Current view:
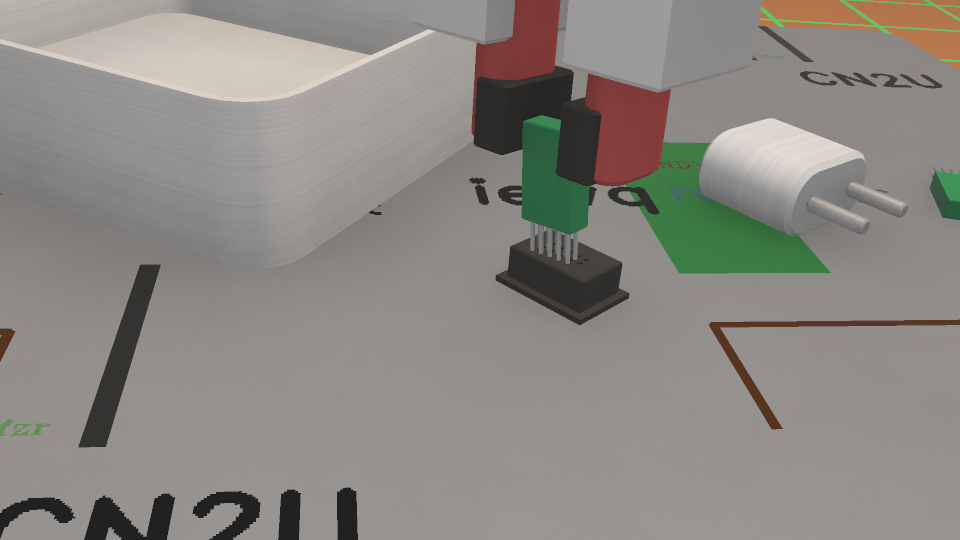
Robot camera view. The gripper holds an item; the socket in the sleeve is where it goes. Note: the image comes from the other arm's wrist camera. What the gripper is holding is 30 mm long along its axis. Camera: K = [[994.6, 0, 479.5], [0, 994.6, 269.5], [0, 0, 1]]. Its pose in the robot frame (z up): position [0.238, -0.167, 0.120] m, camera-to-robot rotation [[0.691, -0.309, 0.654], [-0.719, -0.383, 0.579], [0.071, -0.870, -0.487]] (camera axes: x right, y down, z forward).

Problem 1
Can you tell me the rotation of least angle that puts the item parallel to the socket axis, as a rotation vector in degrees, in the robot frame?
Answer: [6, 0, 0]
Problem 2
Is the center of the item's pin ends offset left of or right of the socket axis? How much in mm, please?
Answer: 2.9 mm left
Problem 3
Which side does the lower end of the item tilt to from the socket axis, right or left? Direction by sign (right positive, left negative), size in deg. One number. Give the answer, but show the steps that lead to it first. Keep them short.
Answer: Lower end at [553, 254]
20 mm back along its center line: [555, 169]
If it were straight, that would be at [563, 171]
The difference has a component of 8.1 px left
At about 4.71 px/mm, that's 8.1 / 4.71 = 1.7 mm
Its back end leans asin(1.7 / 20) = 5° that way, so its lower end points right
Answer: 5
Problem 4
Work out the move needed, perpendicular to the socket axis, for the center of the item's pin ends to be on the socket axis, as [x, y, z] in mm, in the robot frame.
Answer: [13.1, 6.1, 0.0]
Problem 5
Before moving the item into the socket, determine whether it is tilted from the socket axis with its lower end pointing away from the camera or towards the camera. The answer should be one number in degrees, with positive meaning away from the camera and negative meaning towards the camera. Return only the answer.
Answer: -4
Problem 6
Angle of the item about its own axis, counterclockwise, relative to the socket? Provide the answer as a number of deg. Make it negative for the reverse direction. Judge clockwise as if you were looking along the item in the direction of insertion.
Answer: 0
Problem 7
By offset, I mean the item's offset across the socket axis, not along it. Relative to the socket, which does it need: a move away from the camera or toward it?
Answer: away
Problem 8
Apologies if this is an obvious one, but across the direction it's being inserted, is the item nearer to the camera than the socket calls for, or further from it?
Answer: nearer
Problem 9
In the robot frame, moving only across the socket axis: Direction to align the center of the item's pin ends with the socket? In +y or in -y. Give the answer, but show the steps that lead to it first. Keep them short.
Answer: Move right ≈ 2.9 mm, along [0.59, -0.80, 0.00]
Move away from the camera ≈ 14.2 mm, along [0.80, 0.59, 0.00]
y: 2.9 × -0.8 + 14.2 × 0.59 = 6.1 mm
Answer: +y
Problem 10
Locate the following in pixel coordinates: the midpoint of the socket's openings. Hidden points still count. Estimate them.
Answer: [566, 253]
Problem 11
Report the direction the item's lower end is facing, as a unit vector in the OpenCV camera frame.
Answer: [0.01, 0.91, 0.42]
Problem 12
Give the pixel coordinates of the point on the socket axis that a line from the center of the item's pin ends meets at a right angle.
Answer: [569, 228]
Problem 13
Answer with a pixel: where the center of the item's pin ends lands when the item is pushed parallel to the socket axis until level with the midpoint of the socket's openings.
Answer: [550, 280]
